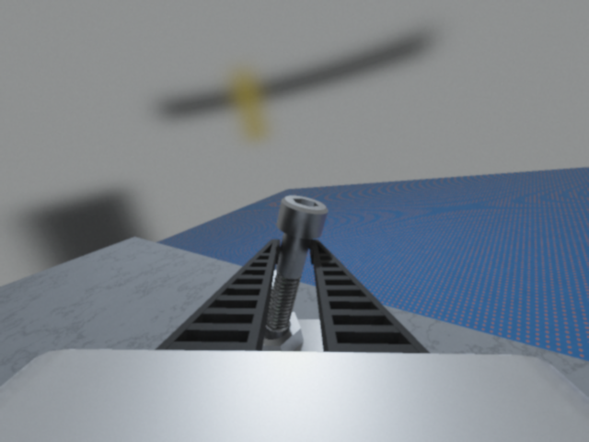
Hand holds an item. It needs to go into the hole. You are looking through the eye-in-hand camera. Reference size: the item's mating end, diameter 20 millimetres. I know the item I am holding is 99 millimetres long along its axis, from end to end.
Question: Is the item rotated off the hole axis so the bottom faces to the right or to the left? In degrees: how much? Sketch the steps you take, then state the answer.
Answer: Bottom at (276, 323)
50 mm back along its center line: (289, 268)
If it were straight, that would be at (259, 266)
The difference has a component of 27.9 px to the right
At about 1.41 px/mm, that's 27.9 / 1.41 = 19.8 mm
Its top leans asin(19.8 / 50) = 23° that way, so its bottom points to the left
So: 23° left
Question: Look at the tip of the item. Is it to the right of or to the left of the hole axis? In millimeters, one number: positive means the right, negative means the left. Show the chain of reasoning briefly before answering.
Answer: Bottom at (276, 323), hole at (275, 327)
Gap along the axis ≈ 4.0 mm
Pushed straight in, it lands at (277, 327)
Its miss has a component of 1.8 px to the right
Scale that way ≈ 1.31 px/mm
Offset = 1.8 / 1.31 = 1.4 mm
So: 1.4
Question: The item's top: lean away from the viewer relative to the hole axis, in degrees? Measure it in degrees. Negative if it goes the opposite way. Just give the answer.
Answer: -10
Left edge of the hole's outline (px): (262, 332)
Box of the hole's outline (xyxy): [262, 318, 288, 337]
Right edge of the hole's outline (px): (288, 322)
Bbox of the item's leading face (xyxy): [264, 315, 287, 332]
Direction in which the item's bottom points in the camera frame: [-0.21, 0.92, 0.33]
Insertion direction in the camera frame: [0.22, 0.93, 0.28]
